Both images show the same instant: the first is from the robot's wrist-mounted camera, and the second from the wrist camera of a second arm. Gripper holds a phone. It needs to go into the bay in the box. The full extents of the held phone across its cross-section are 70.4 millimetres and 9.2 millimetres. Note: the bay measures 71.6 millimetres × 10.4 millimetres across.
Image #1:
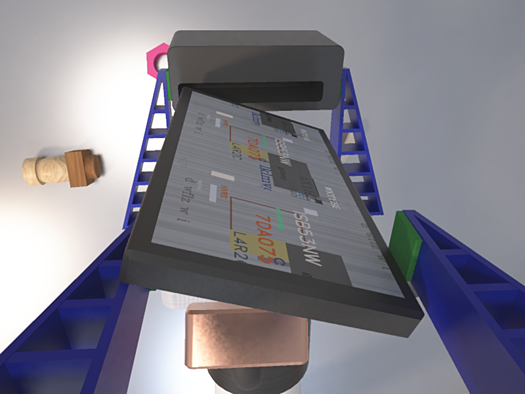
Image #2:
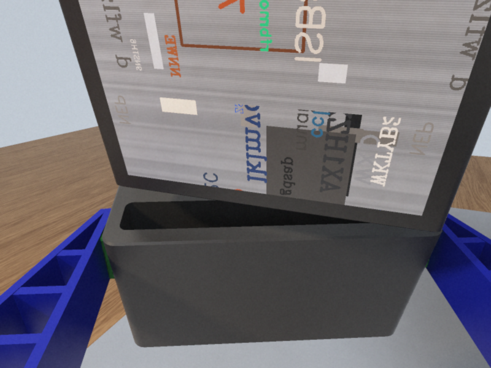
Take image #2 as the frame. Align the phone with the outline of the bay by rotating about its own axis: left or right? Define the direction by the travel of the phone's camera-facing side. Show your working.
Across its leading end, its midline runs from (130,178) to (430,221)
Matched to the bay, that would run from (113,207) to (417,188)
So it's rolled about 18° left
So: Right
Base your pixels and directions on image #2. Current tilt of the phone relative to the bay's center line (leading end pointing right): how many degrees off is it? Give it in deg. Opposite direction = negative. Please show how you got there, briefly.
Leading end at (266,197)
30 mm back along its center line: (266,65)
If it were straight, that would be at (275,65)
The difference has a component of 8.9 px left
At about 5.77 px/mm, that's 8.9 / 5.77 = 1.5 mm
Its tail end leans asin(1.5 / 30) = 3° that way, so its leading end points right
So: 3
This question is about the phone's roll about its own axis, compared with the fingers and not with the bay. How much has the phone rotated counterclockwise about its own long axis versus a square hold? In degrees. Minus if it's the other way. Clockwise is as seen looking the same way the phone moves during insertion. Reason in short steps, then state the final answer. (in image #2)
Across its leading end, its midline runs from (130,178) to (430,221)
Square in the fingers, that would run from (113,207) to (417,188)
So it's rolled about 18° clockwise
So: -18
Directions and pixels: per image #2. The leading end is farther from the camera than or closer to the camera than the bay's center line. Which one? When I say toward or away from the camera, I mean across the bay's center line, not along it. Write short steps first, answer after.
Image #2: leading end at (266,197), bay at (262,212)
Image #1: leading end at (253,116), bay at (252,92)
Let g be the gap along the axis, d the offset away from image #2's camera, and s the offset to the right in image #2
s ≈ 0.7 mm
In image #2 it looks 3.2 mm out along the axis: 0.74 g + 0.67 d = 3.2
In image #1 it looks 10.8 mm out along the axis: 0.3 g - 0.85 d + 0.44 s = 10.8
Solving: g = 11.7 mm, d = -8.2 mm
So: Closer
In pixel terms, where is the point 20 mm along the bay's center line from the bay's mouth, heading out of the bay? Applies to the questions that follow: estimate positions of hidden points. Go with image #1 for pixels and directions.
(256,105)
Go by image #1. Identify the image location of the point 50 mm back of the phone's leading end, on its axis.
(260,162)
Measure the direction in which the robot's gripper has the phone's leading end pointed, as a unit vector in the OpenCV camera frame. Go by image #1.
[-0.07, -0.51, 0.86]
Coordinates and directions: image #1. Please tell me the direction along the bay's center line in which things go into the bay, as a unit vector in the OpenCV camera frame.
[-0.12, -0.51, 0.85]
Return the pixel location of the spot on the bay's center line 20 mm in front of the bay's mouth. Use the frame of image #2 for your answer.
(266,146)
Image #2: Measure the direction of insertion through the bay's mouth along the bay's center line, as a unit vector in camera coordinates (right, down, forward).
[-0.02, 0.79, 0.62]
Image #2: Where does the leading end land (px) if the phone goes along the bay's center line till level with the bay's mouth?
(264,235)
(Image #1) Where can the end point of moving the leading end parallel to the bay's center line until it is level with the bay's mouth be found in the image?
(251,108)
